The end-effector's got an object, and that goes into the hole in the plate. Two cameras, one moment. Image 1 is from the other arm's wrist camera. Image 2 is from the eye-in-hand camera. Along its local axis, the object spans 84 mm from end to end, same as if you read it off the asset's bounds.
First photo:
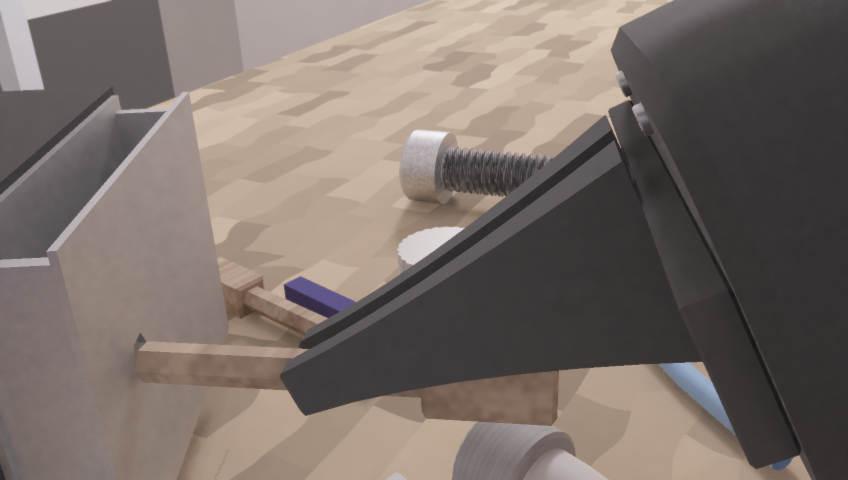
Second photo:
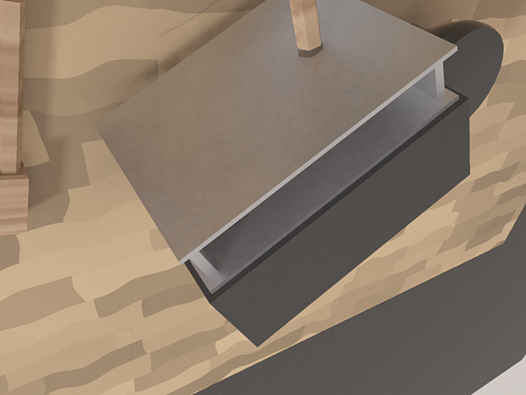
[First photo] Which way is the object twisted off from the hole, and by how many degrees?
Clockwise, 6°
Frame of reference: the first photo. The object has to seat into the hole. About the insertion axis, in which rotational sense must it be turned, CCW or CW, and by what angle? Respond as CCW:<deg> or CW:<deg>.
CCW:6
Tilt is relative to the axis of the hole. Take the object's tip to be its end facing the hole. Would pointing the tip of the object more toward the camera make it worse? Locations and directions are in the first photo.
No
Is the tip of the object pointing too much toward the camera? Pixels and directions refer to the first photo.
No
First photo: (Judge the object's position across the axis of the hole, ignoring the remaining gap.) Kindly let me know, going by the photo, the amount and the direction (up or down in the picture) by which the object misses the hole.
Down, 1.5 mm
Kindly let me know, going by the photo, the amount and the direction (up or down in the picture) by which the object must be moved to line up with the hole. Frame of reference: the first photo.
Up, 1.5 mm
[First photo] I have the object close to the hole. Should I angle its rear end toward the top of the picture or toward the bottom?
Top
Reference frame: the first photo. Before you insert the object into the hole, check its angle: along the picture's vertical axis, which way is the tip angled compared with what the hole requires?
Up
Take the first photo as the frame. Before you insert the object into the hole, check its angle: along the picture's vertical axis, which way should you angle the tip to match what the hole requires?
Down
